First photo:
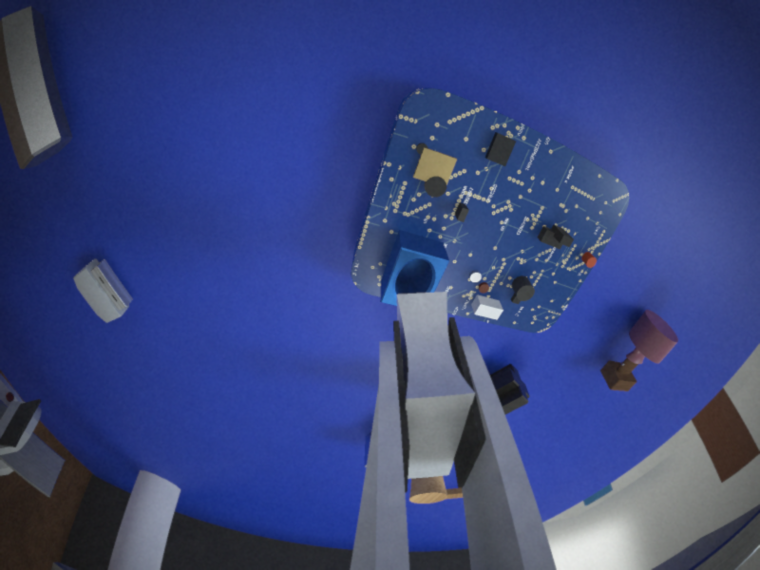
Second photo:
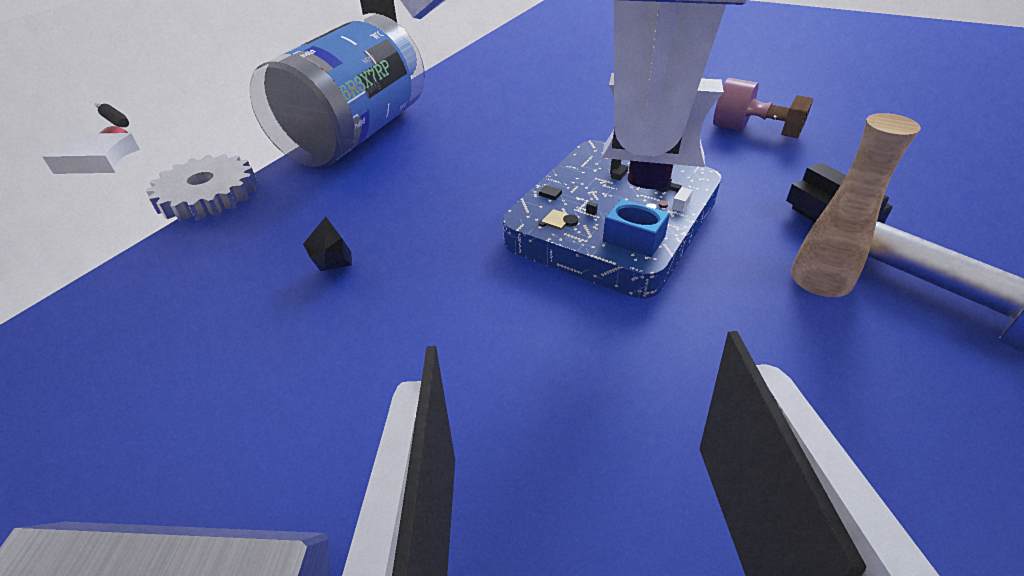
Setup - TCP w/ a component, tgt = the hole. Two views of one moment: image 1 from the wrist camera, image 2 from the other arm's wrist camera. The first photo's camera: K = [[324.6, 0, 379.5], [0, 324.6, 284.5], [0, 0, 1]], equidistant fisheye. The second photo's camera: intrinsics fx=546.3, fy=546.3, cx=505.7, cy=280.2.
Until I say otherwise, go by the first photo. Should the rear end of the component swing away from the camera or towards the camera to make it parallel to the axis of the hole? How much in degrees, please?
Towards, 1°
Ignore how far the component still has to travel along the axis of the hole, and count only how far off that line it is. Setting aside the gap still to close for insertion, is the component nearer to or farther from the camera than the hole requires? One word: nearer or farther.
farther
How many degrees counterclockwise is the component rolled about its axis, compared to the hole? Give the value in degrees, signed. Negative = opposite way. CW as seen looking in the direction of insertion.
+19
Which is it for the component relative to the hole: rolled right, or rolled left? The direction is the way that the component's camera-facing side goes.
Left
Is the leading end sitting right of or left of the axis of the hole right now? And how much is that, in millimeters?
Left, 0.9 mm
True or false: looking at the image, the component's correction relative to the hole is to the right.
True
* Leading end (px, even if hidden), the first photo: (415, 320)
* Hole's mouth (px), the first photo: (413, 283)
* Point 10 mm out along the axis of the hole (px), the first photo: (416, 304)
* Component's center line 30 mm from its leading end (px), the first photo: (429, 421)
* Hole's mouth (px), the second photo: (637, 214)
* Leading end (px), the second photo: (648, 182)
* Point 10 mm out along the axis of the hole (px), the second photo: (641, 191)
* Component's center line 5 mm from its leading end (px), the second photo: (650, 169)
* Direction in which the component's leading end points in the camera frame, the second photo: [0.02, 0.76, 0.65]
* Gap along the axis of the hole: 14.4 mm
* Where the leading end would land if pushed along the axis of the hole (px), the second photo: (642, 216)
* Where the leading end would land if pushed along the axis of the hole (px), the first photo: (411, 288)
